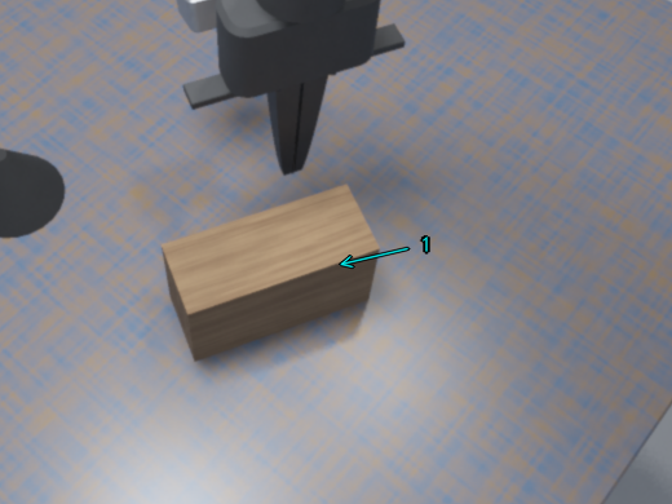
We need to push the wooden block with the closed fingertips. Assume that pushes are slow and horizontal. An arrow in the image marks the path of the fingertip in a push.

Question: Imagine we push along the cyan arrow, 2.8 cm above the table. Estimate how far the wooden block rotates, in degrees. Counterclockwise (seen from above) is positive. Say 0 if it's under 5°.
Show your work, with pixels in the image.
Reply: The push goes from (407, 248) to (341, 264).
In the image, it goes mostly left.
The center of mass is at (270, 273). Projected to the push's height, it's at (270, 278).
The push's line passes through the center of mass.
Pushing left, through the center of mass, slides it with almost no turn.
Answer: 0
